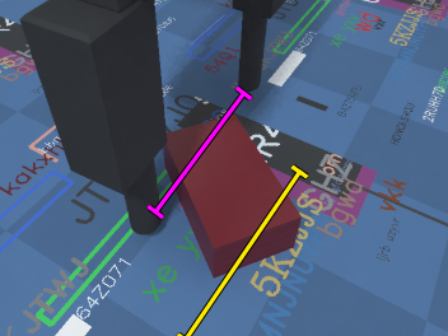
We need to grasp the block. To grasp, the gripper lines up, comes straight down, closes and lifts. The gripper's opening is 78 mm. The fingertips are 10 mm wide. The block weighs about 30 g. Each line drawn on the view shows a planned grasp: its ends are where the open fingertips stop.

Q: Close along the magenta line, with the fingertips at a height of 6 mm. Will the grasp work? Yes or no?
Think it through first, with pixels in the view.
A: Open fingertips: (155, 211) and (243, 93)
Way in: clear.
The fingers overlap it by 14 mm from their tips.
They meet a corner or a slope.
That's too steep for friction to hold.
Answer: No
